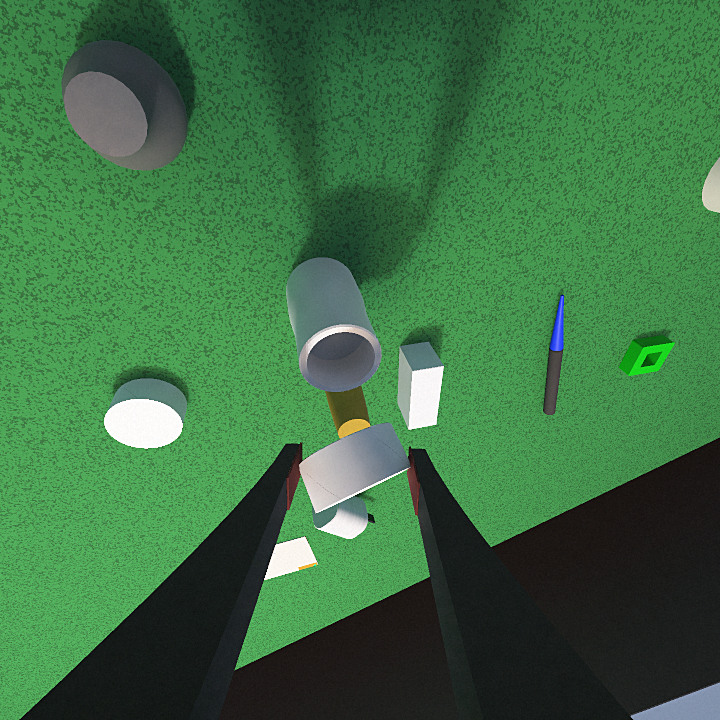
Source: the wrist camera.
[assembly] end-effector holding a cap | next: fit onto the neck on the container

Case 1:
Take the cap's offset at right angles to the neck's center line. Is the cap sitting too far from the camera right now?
Yes
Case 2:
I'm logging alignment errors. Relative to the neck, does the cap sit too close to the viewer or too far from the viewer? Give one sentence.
It sits too far from the viewer.
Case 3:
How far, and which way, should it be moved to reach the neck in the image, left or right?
6.0 mm right
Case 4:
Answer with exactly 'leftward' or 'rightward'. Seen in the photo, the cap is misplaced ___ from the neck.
leftward
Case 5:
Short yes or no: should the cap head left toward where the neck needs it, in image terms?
No
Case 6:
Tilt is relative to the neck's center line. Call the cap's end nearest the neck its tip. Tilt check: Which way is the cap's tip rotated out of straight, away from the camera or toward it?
The tip is rotated 32° toward the camera.
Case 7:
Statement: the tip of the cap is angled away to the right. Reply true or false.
false
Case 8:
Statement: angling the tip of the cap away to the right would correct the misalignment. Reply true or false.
true
